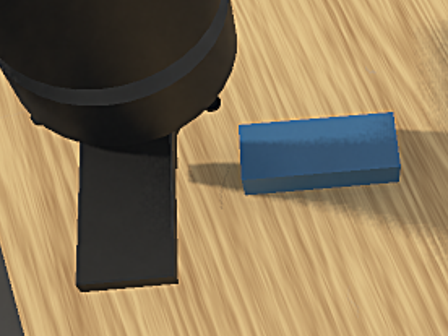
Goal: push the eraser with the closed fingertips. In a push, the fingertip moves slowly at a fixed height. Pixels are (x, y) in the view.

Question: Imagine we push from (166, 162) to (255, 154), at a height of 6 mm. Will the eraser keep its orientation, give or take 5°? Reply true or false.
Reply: true
